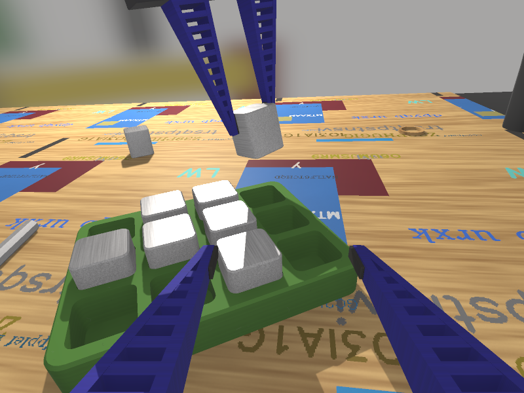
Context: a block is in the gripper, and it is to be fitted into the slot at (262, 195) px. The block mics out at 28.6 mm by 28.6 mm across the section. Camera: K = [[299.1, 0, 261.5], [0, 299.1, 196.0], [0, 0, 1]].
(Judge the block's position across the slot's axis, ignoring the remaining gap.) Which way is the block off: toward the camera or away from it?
Away from the camera, 18.1 mm.
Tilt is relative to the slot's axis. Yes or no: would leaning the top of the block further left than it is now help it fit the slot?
no
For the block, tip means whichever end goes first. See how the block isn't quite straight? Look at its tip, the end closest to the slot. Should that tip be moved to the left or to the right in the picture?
Left
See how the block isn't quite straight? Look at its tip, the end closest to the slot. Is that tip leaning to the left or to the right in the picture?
Right
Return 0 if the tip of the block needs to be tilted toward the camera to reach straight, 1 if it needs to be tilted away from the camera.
1
